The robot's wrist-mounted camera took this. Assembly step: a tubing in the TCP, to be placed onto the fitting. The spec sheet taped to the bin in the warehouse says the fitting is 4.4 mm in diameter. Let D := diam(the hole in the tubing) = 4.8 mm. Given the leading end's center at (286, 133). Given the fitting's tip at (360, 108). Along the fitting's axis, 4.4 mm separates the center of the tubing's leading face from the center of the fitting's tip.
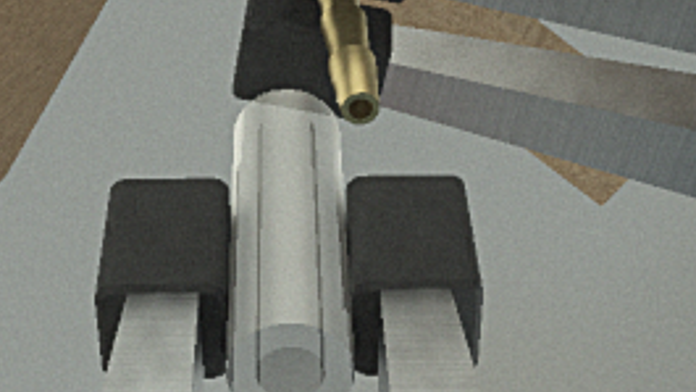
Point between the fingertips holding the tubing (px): (288, 220)
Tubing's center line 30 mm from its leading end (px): (290, 360)
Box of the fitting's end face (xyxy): [341, 92, 379, 124]
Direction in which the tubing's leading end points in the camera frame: [-0.02, -0.61, 0.79]
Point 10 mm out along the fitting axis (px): (374, 177)
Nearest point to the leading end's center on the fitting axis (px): (366, 138)
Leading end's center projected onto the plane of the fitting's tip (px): (282, 104)
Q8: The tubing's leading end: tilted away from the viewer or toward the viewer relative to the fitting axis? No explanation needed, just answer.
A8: Away
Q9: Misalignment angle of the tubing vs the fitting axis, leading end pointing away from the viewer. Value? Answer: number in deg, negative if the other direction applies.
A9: 4
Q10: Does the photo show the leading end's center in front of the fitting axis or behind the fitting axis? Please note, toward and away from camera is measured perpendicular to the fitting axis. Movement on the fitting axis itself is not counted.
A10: In front
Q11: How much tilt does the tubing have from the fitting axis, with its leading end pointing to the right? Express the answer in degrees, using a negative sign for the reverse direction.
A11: 3
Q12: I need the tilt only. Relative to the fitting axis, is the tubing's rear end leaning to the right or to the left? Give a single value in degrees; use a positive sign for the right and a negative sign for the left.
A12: -3
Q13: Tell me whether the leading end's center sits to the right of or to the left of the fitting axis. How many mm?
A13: Left, 6.6 mm
